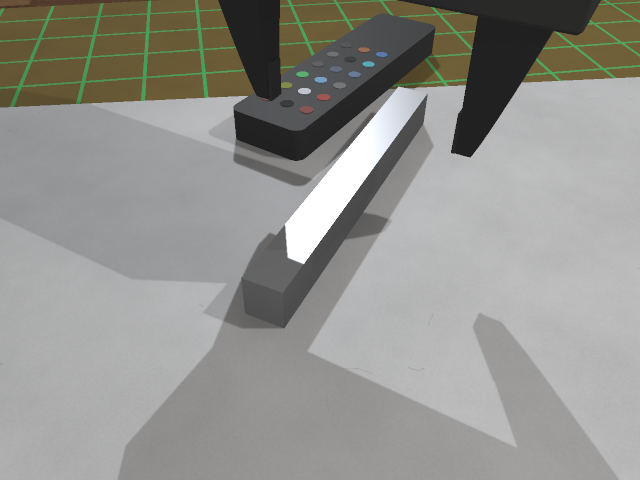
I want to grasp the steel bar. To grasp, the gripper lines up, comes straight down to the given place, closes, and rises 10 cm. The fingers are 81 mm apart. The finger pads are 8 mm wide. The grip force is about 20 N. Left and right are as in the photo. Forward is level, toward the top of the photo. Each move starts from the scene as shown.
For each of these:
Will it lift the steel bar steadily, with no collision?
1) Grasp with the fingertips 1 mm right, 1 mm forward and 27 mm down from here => Yes.
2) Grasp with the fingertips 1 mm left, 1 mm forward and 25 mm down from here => Yes.
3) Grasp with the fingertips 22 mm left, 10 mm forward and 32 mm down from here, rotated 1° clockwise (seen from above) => Yes.
